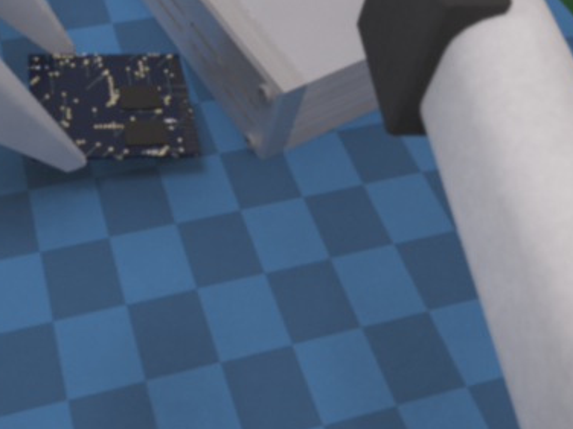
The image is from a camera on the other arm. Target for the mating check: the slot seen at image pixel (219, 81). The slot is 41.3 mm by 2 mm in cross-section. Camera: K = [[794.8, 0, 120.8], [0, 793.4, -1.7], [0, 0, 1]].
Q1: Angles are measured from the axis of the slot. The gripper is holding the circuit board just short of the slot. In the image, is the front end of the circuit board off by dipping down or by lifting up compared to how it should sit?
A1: down
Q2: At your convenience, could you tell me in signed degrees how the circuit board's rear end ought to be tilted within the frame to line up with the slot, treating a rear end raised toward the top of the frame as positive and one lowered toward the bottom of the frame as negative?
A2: -20.8°
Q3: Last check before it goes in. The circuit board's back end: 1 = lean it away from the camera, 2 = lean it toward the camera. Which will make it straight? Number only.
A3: 2
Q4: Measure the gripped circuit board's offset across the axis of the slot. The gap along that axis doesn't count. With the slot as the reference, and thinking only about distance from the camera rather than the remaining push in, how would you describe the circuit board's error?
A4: Closer to the camera than the target
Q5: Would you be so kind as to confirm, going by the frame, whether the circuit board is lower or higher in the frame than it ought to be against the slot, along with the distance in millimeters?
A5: Lower, 2.8 mm
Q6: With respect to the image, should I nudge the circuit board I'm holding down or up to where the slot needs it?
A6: up
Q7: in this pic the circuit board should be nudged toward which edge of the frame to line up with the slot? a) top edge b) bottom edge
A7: a
